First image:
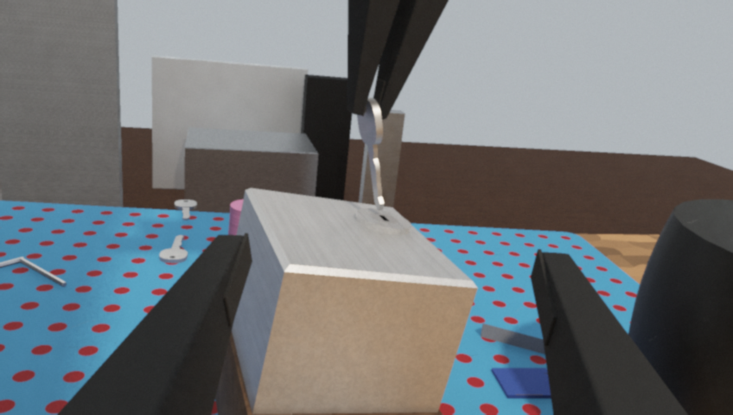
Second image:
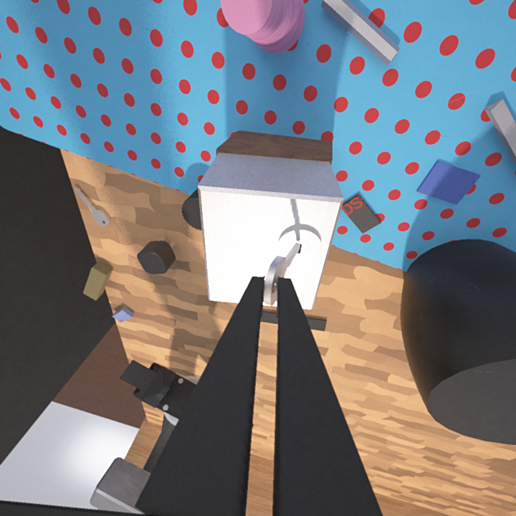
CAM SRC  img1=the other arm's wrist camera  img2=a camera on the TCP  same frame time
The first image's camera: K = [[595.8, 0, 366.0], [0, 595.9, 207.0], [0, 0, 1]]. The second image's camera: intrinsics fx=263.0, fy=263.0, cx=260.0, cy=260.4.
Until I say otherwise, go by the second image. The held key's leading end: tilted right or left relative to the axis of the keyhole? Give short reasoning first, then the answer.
Leading end at (298, 245)
30 mm back along its center line: (280, 272)
If it were straight, that would be at (301, 287)
The difference has a component of 19.8 px left
At about 2.42 px/mm, that's 19.8 / 2.42 = 8.2 mm
Its back end leans asin(8.2 / 30) = 16° that way, so its leading end points right
Final answer: right

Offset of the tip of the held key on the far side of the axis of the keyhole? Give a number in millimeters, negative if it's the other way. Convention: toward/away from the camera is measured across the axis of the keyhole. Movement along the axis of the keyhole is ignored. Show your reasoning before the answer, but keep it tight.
The second image: leading end at (298, 245), keyhole at (299, 248)
The first image: leading end at (380, 209), keyhole at (384, 218)
Let g be the gap along the axis, d the offset away from the second image's camera, and s the offset to the right in the second image
s ≈ -0.3 mm
In the second image it looks -1.5 mm out along the axis: 0.59 g + 0.81 d = -1.5
In the first image it looks 3.0 mm out along the axis: 0.96 g - 0.22 d + 0.17 s = 3.0
Solving: g = 2.4 mm, d = -3.6 mm
Final answer: -3.6

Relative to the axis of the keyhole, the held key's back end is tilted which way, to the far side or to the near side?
near side

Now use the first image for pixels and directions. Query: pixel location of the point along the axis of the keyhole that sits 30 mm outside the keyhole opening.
(402, 147)

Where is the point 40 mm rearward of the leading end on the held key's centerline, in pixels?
(368, 112)

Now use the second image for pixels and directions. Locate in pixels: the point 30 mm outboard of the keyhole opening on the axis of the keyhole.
(302, 289)

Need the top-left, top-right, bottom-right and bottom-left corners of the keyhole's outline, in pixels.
(297, 243), (302, 243), (300, 253), (296, 253)

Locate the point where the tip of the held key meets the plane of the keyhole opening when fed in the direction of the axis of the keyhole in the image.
(298, 243)

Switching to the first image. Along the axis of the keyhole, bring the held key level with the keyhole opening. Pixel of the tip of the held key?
(378, 215)

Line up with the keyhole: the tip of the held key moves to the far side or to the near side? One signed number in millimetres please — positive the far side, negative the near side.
-2.7

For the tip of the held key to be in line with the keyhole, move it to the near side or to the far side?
near side
